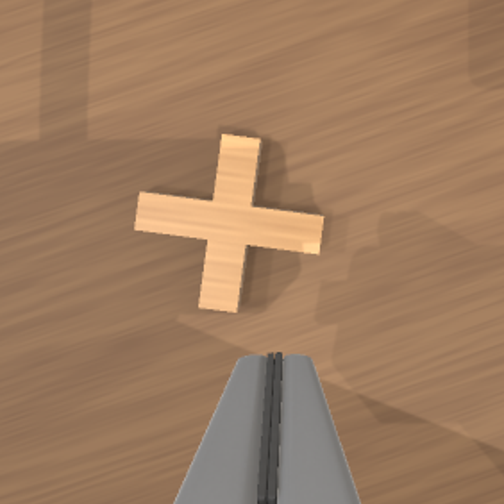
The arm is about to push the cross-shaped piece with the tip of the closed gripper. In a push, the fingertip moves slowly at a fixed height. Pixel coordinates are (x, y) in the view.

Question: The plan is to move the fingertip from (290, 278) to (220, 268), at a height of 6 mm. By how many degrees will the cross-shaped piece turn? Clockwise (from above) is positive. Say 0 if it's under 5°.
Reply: 24
